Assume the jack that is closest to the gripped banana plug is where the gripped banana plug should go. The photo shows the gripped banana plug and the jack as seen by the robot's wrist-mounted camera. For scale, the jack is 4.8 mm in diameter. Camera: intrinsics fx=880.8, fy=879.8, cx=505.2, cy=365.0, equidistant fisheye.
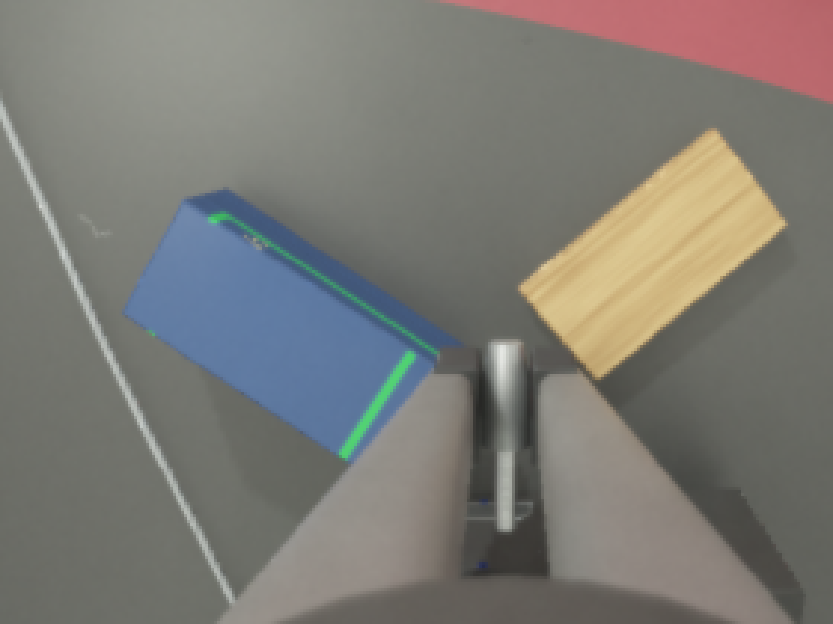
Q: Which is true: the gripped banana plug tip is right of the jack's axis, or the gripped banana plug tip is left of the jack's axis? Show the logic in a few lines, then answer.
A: Tip at x=505, y=529, jack at x=482, y=577
Gap along the axis ≈ 8.0 mm
Pushed straight in, it lands at x=505, y=564
Its miss has a component of 23.2 px right
Scale that way ≈ 4.93 px/mm
Offset = 23.2 / 4.93 = 4.7 mm
So: right

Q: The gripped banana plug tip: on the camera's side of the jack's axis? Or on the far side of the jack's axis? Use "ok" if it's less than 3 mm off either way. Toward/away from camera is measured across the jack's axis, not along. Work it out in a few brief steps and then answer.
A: Tip at x=505, y=529, jack at x=482, y=577
Gap along the axis ≈ 8.0 mm
Pushed straight in, it lands at x=505, y=564
Its miss has a component of 12.8 px away from the camera
Scale that way ≈ 2.33 px/mm
Offset = 12.8 / 2.33 = 5.5 mm
So: far side
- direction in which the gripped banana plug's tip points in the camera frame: [0.00, 0.98, 0.19]
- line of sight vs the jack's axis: 61°
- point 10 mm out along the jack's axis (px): x=481, y=532
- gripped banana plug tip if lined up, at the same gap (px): x=481, y=542
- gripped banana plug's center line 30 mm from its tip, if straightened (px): x=505, y=388
